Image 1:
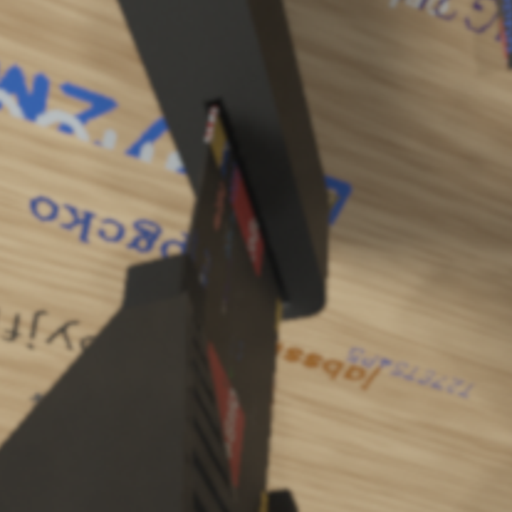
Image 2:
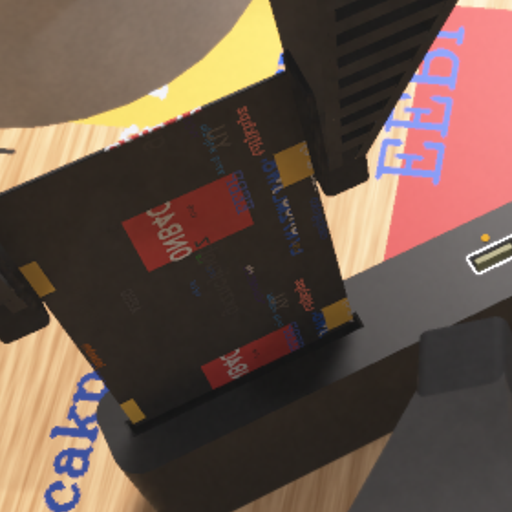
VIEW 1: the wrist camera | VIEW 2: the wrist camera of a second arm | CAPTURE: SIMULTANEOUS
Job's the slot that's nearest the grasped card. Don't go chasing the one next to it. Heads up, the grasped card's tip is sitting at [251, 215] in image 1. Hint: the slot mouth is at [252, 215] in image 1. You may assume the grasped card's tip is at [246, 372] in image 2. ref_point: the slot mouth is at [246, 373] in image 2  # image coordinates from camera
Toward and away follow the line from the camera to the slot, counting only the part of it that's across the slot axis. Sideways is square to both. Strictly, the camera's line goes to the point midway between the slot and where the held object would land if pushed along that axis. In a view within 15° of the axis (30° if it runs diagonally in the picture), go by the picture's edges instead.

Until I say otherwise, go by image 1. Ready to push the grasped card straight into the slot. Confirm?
Yes. It's lined up and straight, so push it straight in.
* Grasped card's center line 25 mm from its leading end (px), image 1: [241, 292]
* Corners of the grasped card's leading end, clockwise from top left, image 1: [214, 114], [218, 113], [280, 297], [277, 298]
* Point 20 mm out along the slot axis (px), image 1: [244, 275]
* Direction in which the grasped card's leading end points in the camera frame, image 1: [0.09, -0.79, 0.60]
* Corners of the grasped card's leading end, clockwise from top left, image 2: [140, 420], [347, 322], [348, 325], [141, 424]
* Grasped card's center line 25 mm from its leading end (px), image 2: [220, 319]
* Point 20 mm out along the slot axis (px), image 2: [226, 331]
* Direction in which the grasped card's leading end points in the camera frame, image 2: [0.02, 0.42, 0.91]
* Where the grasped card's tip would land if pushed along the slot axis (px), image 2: [246, 372]
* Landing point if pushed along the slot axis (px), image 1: [251, 215]
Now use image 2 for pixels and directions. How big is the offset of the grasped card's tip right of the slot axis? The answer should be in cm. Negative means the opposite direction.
0.01
